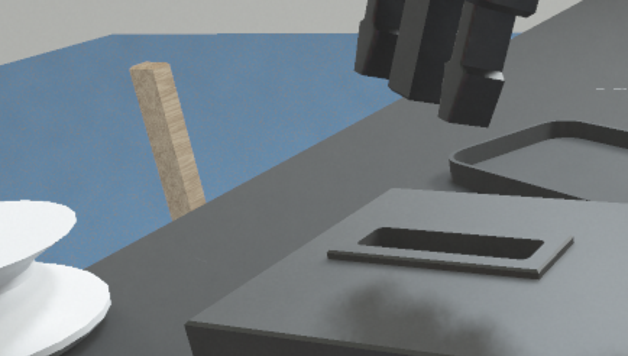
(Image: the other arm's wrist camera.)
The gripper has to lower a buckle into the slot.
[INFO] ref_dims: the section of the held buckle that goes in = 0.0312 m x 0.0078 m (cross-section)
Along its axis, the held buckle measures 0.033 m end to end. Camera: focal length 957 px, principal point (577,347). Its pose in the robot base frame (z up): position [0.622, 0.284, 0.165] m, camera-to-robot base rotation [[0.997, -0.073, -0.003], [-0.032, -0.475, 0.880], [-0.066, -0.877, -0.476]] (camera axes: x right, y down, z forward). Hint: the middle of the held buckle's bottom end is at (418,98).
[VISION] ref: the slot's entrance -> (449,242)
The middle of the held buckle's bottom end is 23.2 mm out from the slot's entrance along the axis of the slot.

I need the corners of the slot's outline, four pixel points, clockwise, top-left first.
(354,244), (379,226), (547,240), (527,260)
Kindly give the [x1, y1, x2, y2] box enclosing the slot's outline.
[354, 226, 547, 260]
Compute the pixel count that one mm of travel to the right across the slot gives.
6.1
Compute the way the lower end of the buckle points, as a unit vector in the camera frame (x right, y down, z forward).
[-0.28, 0.89, 0.36]
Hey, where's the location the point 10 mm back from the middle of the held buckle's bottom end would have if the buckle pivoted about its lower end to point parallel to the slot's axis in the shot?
(408,32)
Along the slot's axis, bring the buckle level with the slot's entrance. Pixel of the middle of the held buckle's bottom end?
(438,235)
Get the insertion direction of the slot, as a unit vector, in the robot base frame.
[0.00, 0.00, -1.00]
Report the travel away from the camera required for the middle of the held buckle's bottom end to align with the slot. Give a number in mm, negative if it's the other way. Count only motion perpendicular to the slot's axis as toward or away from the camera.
-3.8
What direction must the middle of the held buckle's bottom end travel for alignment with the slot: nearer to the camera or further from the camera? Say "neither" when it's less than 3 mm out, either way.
Nearer
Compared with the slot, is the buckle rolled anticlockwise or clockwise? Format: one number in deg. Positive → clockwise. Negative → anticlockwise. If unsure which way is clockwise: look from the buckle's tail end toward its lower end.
28
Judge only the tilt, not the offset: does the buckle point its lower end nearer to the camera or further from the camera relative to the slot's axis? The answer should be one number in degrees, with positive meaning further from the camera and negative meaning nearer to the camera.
-3
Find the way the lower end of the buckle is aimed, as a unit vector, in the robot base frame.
[-0.34, -0.10, -0.93]
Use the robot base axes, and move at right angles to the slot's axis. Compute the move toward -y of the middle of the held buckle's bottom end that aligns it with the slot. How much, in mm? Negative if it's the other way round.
3.6
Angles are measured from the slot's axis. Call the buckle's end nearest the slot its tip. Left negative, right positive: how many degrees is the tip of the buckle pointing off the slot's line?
-21°
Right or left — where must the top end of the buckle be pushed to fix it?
It must be pushed to the left.
